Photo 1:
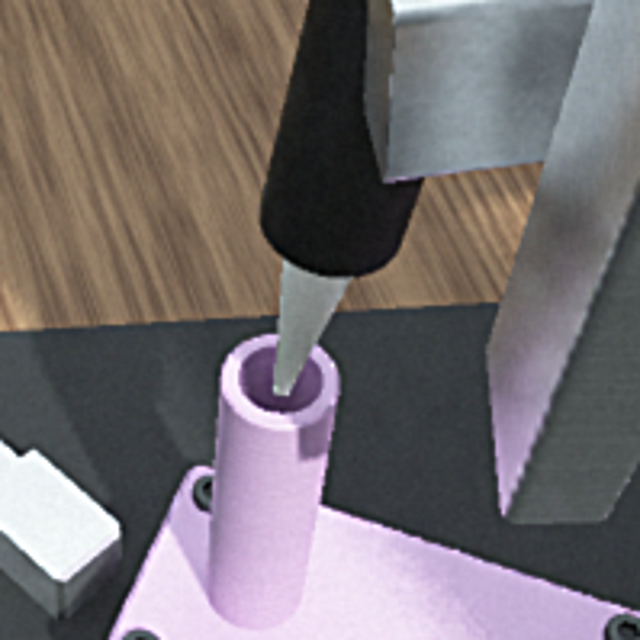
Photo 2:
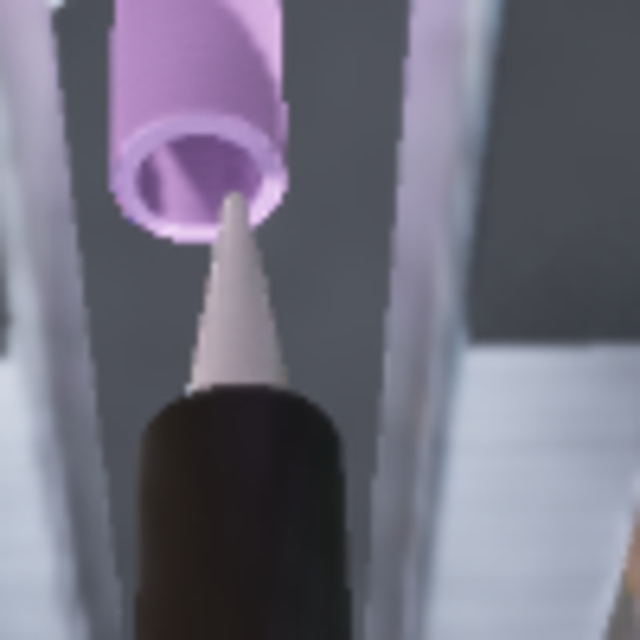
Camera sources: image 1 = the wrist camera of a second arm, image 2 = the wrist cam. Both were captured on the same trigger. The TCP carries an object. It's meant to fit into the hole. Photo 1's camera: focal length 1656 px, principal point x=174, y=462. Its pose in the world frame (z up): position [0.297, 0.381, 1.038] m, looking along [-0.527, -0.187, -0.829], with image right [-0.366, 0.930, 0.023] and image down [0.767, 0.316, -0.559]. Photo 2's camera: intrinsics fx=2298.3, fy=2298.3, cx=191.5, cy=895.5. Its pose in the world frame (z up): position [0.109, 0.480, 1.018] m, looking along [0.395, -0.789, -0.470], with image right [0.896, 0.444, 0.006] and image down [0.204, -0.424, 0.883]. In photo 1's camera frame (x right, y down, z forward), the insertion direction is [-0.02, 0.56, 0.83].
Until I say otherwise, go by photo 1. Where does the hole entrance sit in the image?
x=280, y=379
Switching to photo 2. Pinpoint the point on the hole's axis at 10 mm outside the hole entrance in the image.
x=199, y=270
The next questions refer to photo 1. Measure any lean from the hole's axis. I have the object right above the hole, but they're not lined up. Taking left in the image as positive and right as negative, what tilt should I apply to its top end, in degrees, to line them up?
6°
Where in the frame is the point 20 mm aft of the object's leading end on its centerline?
x=312, y=283
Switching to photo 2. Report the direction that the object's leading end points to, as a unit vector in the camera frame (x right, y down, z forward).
[0.00, -0.83, 0.56]
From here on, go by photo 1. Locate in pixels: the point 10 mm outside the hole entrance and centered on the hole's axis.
x=287, y=328
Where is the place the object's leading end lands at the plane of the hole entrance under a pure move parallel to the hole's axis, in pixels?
x=280, y=399
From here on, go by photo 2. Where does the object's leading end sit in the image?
x=235, y=201
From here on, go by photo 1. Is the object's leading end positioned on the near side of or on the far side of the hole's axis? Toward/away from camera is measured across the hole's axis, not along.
near side
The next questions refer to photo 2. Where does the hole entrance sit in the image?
x=198, y=182
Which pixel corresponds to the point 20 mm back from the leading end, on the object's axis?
x=238, y=366
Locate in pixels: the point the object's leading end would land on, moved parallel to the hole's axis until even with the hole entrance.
x=234, y=185
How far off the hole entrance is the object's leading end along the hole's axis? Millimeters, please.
2 mm
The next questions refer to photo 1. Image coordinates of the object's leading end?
x=281, y=390
